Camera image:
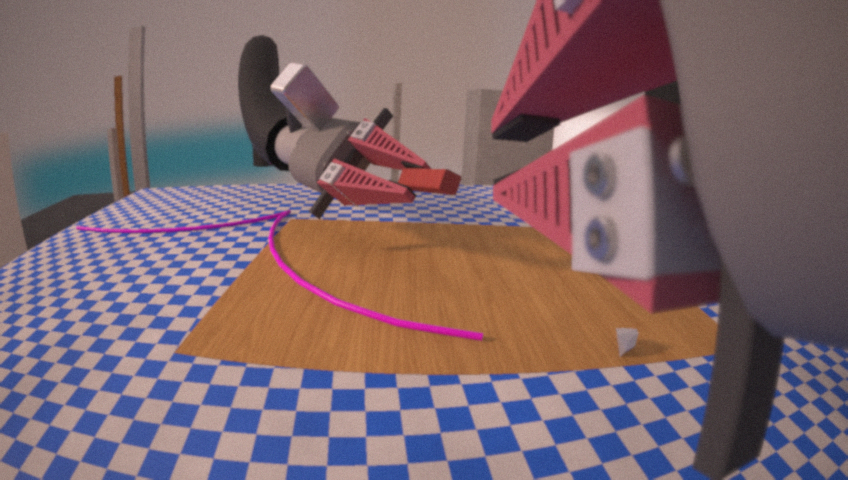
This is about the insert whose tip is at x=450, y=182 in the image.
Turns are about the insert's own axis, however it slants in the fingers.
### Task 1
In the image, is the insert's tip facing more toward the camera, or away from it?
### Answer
toward
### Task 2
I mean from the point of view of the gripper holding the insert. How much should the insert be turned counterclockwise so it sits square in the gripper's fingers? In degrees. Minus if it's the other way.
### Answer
+16
